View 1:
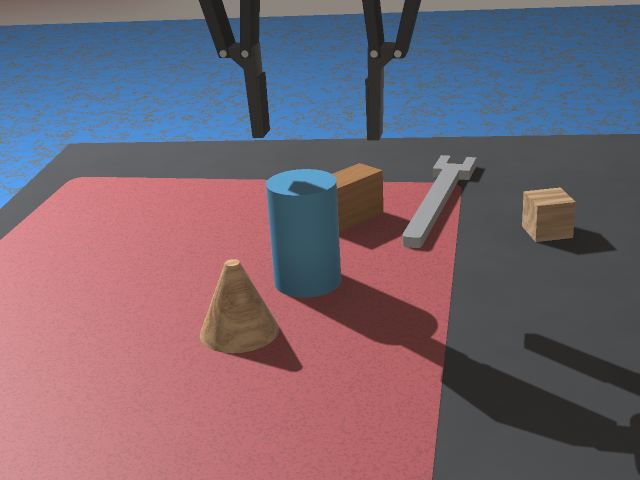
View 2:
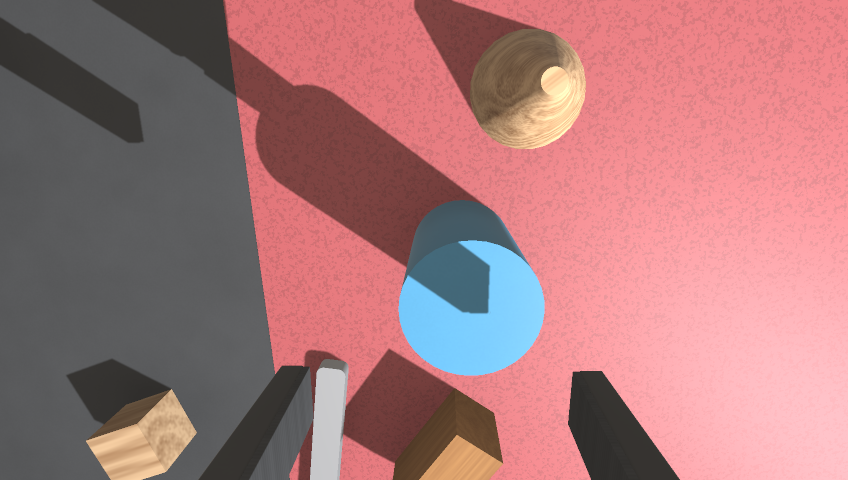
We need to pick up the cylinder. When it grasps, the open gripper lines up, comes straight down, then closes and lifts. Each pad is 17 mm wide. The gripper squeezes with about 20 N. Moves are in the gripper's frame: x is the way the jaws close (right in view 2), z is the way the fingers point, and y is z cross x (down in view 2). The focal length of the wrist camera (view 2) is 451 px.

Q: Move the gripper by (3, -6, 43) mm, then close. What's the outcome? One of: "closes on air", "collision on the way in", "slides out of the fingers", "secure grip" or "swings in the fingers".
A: secure grip
